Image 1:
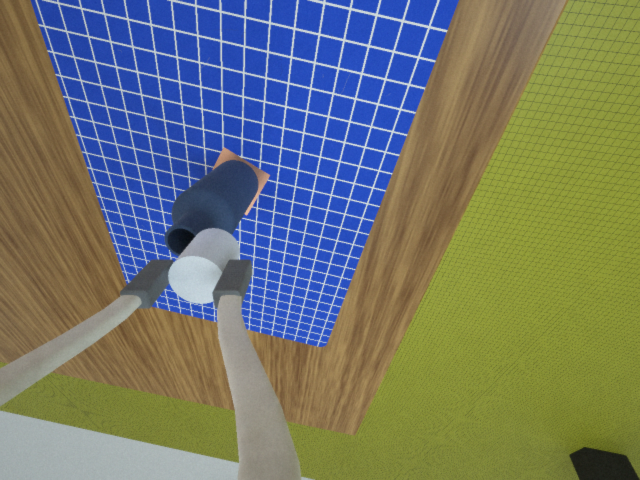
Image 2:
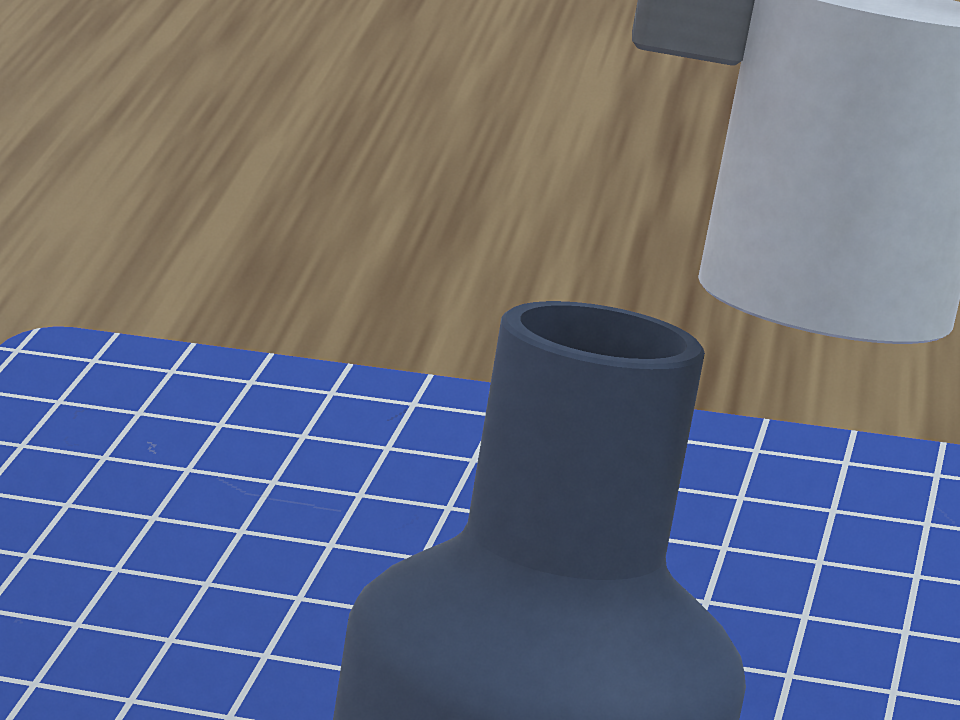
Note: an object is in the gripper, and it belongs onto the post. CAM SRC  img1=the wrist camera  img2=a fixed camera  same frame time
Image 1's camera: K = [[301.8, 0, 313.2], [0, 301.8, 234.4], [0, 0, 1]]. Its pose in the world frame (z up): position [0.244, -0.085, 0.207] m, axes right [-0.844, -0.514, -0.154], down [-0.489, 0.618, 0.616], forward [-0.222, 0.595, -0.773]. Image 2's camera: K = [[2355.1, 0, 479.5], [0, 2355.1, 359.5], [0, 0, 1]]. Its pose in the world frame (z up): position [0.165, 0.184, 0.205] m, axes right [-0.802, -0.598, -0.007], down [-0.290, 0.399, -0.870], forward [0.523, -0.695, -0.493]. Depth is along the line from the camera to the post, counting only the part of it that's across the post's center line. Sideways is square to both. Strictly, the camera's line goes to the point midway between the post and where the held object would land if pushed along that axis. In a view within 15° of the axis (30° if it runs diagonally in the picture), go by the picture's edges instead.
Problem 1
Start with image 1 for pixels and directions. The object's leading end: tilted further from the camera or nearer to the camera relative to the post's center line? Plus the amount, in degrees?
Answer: Further, 1 degree
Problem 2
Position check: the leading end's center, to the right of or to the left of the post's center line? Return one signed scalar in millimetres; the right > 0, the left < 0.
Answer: 14.2
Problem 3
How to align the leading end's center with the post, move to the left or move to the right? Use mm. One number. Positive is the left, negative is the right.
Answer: 14.2
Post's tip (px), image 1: (182, 242)
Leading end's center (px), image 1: (216, 249)
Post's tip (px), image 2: (603, 331)
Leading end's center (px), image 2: (824, 303)
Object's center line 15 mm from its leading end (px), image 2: (861, 132)
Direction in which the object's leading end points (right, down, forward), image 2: [-0.16, 0.95, 0.28]
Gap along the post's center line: 5.8 mm
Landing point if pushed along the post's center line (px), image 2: (811, 368)
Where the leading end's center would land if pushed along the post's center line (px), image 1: (220, 243)
